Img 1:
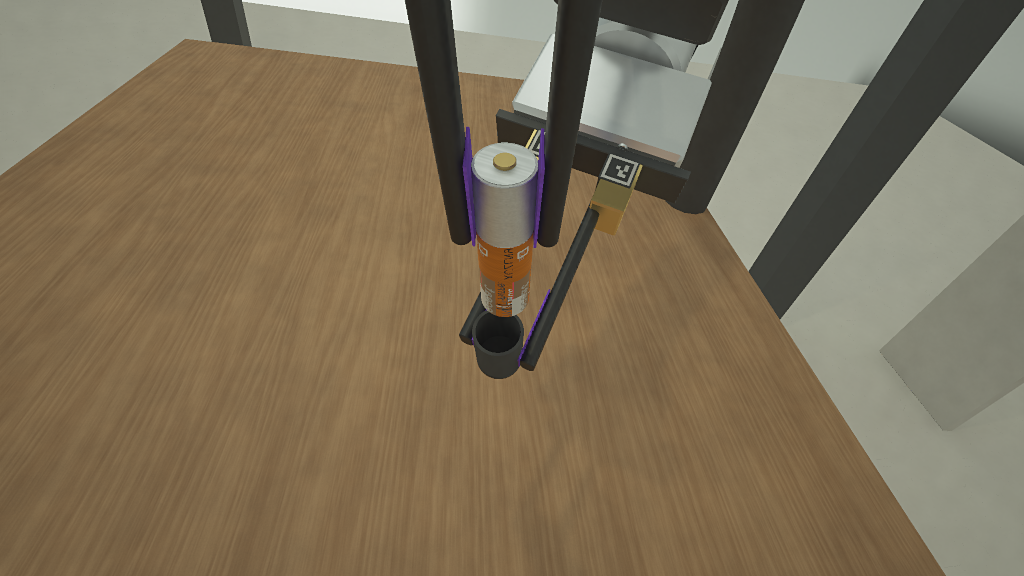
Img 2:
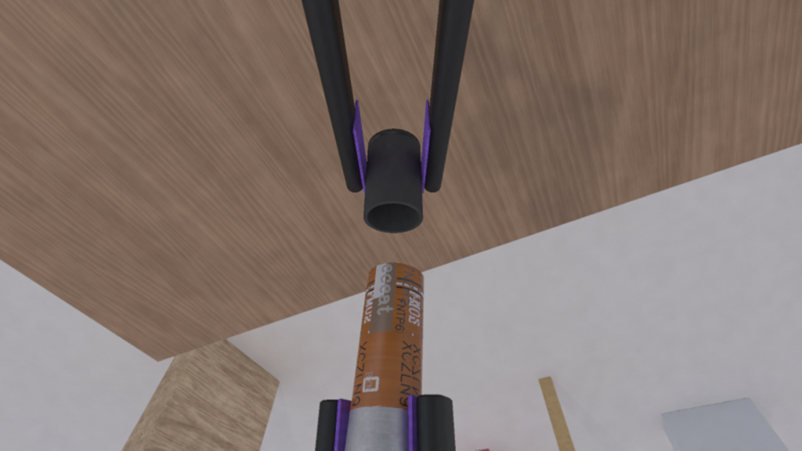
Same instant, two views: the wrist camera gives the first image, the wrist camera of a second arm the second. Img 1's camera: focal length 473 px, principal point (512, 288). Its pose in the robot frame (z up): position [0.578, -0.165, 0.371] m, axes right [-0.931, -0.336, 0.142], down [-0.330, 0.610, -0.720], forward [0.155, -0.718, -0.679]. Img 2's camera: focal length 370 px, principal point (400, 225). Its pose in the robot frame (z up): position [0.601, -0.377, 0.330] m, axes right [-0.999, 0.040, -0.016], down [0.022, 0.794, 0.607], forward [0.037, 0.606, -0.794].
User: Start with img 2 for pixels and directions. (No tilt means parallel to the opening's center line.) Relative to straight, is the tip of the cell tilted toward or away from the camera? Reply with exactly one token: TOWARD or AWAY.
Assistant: AWAY

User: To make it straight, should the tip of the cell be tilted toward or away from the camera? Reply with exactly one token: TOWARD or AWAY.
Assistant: TOWARD

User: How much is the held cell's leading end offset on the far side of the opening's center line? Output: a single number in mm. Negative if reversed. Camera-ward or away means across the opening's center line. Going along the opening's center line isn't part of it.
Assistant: -4.8

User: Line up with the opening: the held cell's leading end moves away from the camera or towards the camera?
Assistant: away

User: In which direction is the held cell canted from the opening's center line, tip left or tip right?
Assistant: right

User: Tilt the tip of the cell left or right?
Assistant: Left

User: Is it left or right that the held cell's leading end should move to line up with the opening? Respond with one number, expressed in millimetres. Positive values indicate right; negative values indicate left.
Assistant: -1.1
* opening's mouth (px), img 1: (498, 331)
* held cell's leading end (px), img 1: (505, 297)
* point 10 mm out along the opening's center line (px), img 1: (497, 322)
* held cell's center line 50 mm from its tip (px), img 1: (504, 203)
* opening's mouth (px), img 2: (393, 218)
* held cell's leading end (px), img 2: (395, 277)
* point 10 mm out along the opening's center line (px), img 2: (392, 241)
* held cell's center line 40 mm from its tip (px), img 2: (385, 412)
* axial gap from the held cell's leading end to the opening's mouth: 25.7 mm
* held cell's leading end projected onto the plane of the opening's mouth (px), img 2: (396, 211)
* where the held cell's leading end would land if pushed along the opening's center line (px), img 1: (505, 322)
